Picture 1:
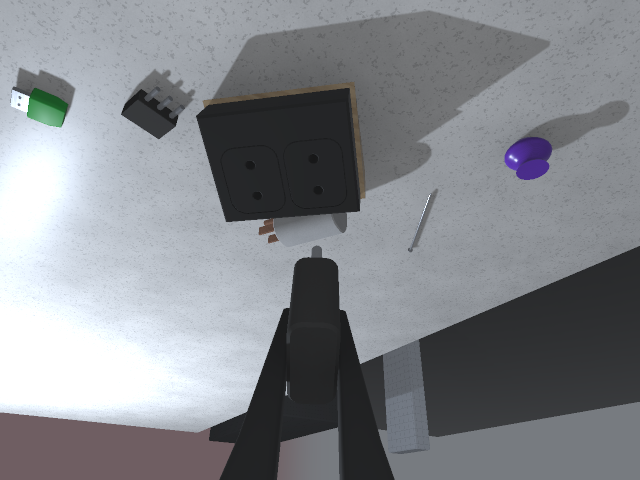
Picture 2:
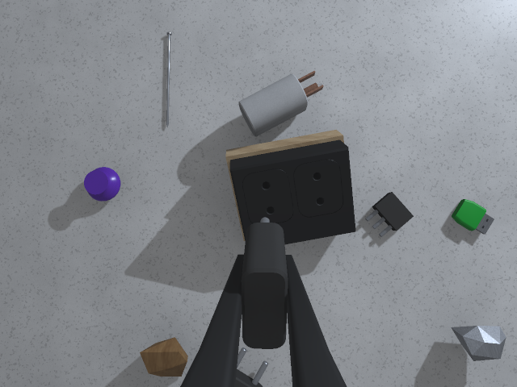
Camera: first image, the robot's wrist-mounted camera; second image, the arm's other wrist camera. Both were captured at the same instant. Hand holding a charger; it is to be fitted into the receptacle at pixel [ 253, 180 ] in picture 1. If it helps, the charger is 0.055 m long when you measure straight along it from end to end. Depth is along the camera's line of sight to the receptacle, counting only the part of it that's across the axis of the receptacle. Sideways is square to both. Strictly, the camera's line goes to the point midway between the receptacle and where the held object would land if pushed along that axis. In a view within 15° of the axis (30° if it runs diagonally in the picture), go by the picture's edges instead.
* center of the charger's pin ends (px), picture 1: [316, 268]
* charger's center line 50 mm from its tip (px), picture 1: [312, 355]
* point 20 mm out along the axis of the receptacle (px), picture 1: [245, 196]
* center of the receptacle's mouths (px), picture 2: [318, 189]
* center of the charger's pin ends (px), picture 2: [264, 237]
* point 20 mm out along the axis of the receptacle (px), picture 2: [325, 199]
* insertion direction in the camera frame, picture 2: [-0.06, -0.36, 0.93]
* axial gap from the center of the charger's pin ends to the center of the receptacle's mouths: 75.5 mm
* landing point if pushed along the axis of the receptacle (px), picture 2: [257, 186]
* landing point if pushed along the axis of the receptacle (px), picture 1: [329, 191]
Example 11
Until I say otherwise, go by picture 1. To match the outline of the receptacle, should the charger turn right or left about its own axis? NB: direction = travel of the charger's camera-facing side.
left
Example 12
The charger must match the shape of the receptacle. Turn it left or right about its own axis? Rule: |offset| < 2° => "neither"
left
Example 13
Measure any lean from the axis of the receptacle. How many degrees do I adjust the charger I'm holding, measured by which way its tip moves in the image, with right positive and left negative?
4°
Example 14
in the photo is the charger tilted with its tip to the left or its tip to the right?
left
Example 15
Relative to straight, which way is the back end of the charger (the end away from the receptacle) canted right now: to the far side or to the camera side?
Camera side
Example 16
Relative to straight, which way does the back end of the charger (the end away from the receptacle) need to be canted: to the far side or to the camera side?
Far side
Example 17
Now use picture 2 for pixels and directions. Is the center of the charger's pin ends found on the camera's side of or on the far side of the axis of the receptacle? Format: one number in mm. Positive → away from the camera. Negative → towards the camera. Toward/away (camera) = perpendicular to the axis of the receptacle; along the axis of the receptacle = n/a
-18.1
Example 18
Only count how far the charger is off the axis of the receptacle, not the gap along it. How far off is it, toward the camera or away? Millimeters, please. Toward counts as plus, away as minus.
+18.1 mm
